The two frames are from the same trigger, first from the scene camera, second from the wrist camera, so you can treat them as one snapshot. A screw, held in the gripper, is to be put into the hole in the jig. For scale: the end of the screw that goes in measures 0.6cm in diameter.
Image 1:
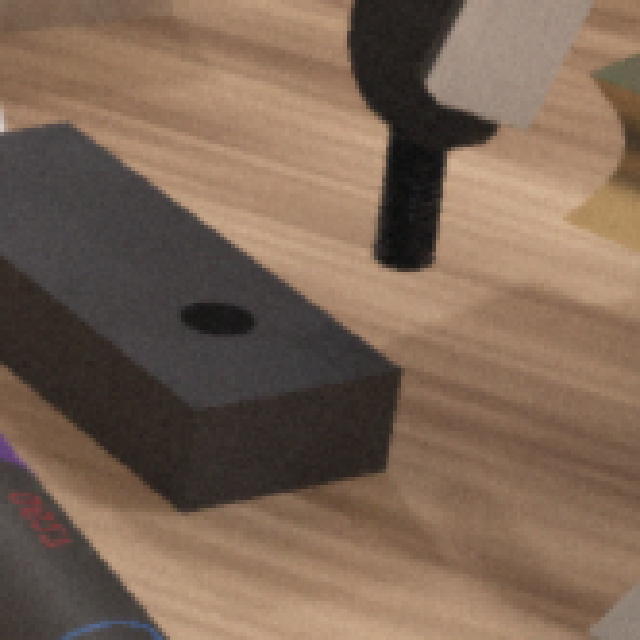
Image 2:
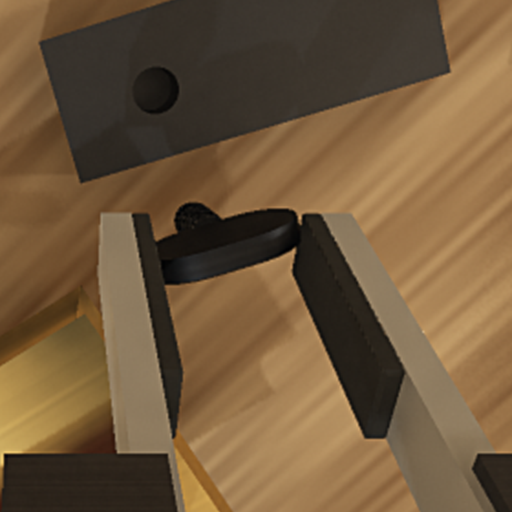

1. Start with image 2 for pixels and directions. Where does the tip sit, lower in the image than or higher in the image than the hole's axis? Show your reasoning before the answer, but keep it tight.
Tip at (192, 220), hole at (155, 90)
Gap along the axis ≈ 2.5 mm
Pushed straight in, it lands at (190, 217)
Its miss has a component of 126.4 px down in the image
Scale that way ≈ 6.5 px/mm
Offset = 126.4 / 6.5 = 19.4 mm
=> Lower

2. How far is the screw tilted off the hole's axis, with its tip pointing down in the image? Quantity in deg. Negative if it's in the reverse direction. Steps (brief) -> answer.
Tip at (192, 220)
20 mm back along its center line: (221, 246)
If it were straight, that would be at (216, 248)
The difference has a component of 2.4 px up in the image
At about 7.38 px/mm, that's 2.4 / 7.38 = 0.3 mm
Its back end leans asin(0.3 / 20) = 1° that way, so its tip points down in the image
=> 1

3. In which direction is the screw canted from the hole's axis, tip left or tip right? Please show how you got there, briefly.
Tip at (192, 220)
20 mm back along its center line: (221, 246)
If it were straight, that would be at (216, 248)
The difference has a component of 4.9 px right
At about 7.56 px/mm, that's 4.9 / 7.56 = 0.6 mm
Its back end leans asin(0.6 / 20) = 2° that way, so its tip points left
=> Left

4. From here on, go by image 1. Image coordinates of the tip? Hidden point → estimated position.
(402, 259)

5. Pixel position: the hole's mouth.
(218, 318)

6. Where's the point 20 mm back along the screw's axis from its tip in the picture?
(429, 55)

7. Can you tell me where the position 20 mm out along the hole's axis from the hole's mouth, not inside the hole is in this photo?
(246, 115)

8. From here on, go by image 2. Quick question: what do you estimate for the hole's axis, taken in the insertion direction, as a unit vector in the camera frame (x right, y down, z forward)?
[0.01, -0.25, 0.97]

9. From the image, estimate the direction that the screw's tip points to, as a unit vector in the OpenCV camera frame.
[-0.02, -0.23, 0.97]

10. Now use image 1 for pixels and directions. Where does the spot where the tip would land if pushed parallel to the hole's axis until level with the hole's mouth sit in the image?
(398, 283)

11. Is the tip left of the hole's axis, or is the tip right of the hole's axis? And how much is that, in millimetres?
Right, 16.0 mm

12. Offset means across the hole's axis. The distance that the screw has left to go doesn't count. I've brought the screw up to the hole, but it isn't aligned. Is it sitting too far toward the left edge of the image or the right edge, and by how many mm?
The right edge, 16.0 mm
